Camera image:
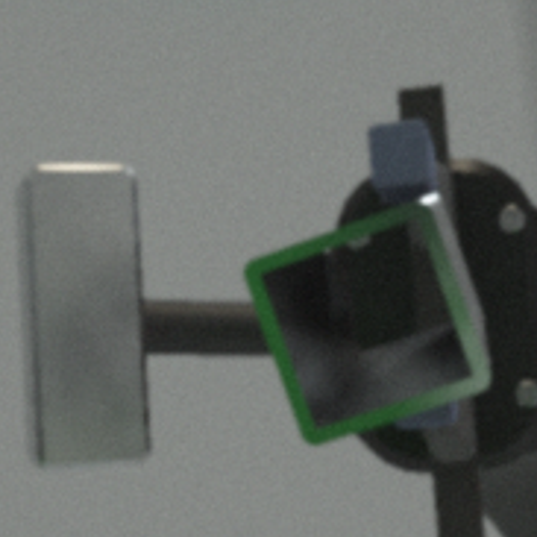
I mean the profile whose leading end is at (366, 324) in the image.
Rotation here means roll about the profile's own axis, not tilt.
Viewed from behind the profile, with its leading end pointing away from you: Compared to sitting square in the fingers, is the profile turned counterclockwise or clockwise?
clockwise

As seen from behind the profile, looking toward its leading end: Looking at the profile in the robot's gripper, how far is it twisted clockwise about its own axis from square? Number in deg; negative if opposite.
14

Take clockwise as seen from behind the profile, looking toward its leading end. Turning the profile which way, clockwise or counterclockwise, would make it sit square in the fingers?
counterclockwise

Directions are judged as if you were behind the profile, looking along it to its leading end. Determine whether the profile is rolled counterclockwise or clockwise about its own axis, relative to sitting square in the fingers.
clockwise
